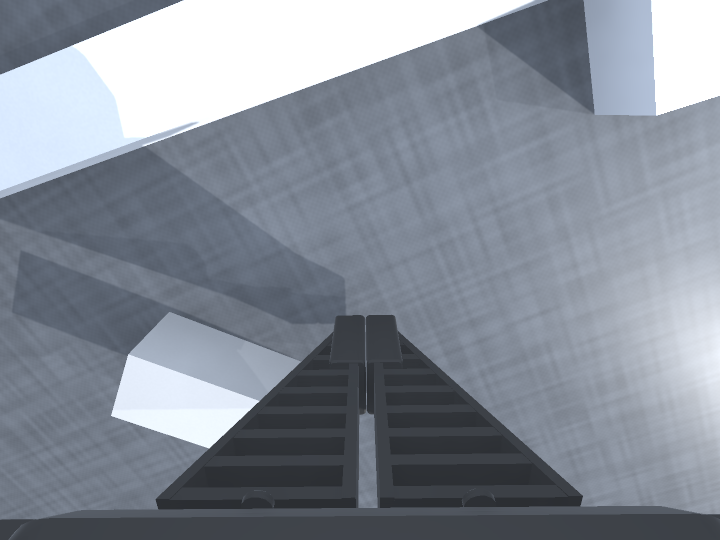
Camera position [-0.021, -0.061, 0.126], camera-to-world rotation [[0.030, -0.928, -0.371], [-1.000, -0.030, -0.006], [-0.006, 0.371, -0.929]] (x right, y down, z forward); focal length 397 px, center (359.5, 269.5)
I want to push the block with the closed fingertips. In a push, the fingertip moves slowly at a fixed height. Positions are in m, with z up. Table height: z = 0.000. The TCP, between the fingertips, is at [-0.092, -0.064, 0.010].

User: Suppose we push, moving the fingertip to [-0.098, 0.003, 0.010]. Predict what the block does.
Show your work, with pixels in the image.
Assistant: The push goes from [365, 338] to [168, 349].
In the image, it goes mostly left.
The center of mass is at [219, 388]. Projected to the push's height, it's at [222, 382].
The push's line passes above the center of mass.
Pushing left, above the center of mass, turns it counterclockwise.
Answer: It slides, and turns counterclockwise by about 20° (seen from above).

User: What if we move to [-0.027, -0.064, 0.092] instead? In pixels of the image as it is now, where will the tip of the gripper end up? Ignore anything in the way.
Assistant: [399, 191]

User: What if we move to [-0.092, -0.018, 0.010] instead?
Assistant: [228, 335]

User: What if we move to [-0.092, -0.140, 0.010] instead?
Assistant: [589, 345]
